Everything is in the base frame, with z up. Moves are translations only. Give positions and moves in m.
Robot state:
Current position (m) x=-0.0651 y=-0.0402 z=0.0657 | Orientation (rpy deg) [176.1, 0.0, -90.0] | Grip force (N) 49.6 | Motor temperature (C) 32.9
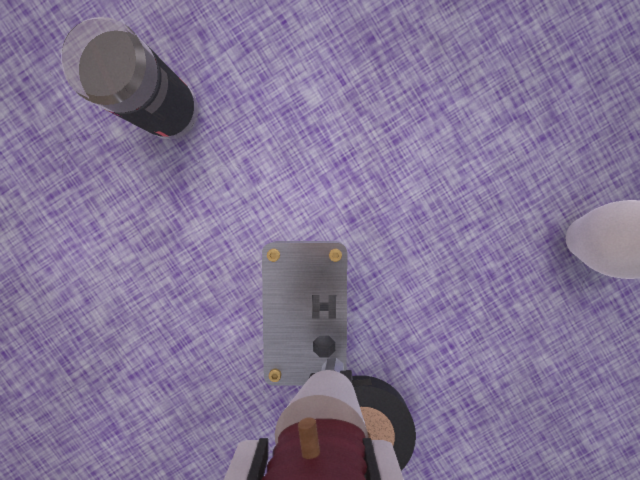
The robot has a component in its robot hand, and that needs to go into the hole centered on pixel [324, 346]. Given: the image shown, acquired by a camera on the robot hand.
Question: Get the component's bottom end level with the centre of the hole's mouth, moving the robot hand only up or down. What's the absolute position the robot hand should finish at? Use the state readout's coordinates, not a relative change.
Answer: x=-0.0651 y=-0.0402 z=0.0573
